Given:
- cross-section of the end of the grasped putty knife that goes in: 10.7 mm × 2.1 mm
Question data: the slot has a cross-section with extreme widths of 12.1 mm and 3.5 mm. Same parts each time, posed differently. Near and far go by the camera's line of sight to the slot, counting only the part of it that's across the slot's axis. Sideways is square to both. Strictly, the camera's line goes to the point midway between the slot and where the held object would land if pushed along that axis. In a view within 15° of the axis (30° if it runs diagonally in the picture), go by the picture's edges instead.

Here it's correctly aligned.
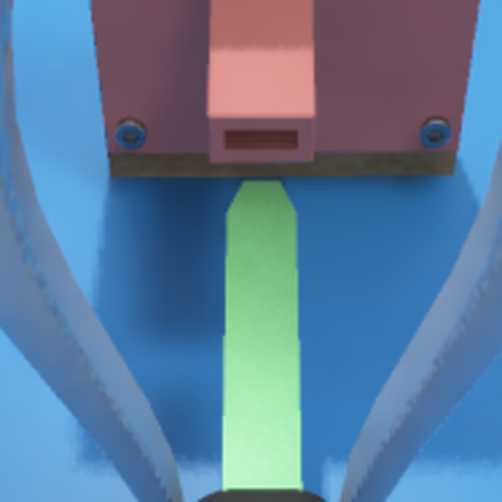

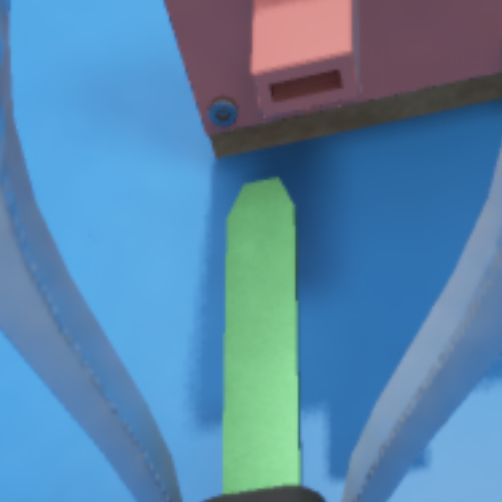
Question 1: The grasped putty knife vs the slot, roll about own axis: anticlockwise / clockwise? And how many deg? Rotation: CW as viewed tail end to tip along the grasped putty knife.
0.9° clockwise

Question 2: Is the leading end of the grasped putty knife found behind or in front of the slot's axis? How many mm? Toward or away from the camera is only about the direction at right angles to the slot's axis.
2 mm in front

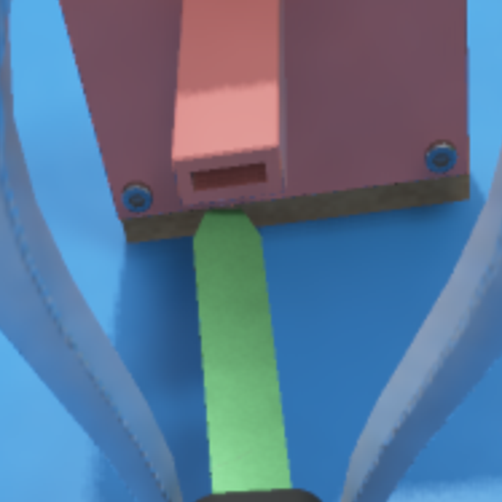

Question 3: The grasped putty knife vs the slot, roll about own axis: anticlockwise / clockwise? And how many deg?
8.4° clockwise

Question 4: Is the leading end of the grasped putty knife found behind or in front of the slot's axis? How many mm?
4 mm behind

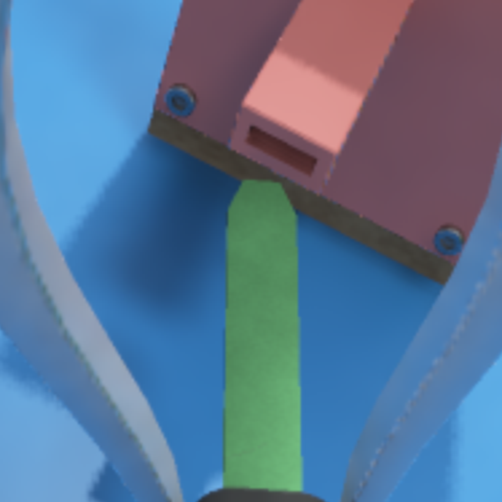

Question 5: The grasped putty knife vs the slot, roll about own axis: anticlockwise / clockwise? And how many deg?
12.1° anticlockwise

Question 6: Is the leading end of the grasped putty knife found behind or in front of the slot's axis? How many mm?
2 mm in front

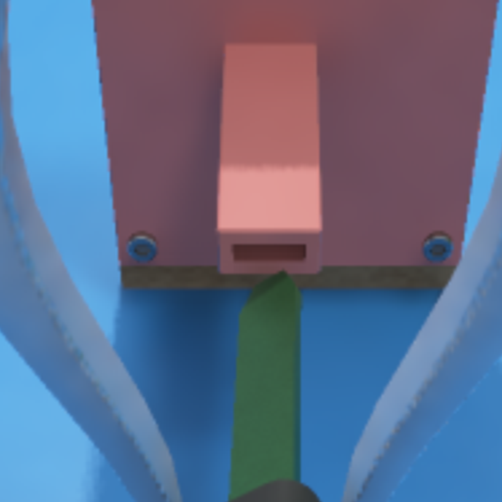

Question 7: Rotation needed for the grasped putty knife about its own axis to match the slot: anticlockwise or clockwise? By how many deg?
31.2° clockwise

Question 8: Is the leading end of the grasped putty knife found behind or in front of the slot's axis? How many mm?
5 mm behind

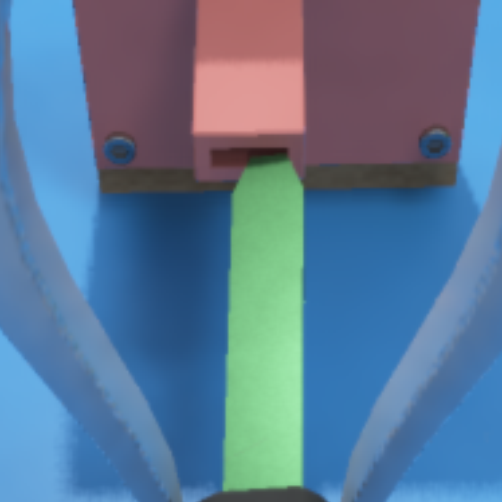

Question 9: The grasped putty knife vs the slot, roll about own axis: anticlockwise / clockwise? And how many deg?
6.2° anticlockwise

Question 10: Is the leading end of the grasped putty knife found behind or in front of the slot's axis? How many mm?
0 mm

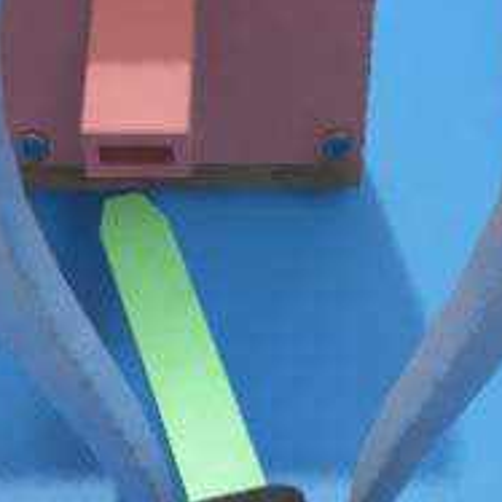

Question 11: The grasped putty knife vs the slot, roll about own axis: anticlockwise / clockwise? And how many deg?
0.0°

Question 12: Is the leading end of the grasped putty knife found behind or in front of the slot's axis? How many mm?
0 mm

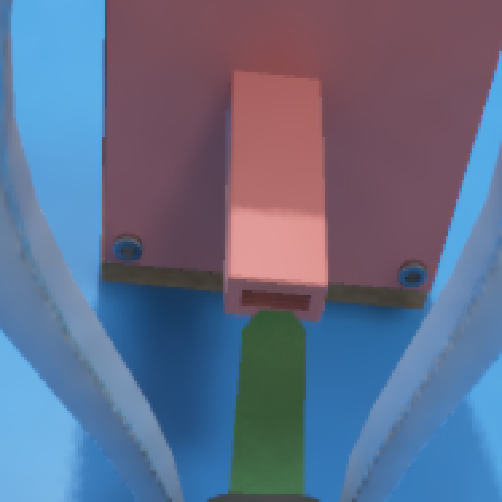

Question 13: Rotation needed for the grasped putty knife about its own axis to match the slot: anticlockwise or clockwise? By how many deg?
6.8° clockwise

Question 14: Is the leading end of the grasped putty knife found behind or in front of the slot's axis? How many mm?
0 mm
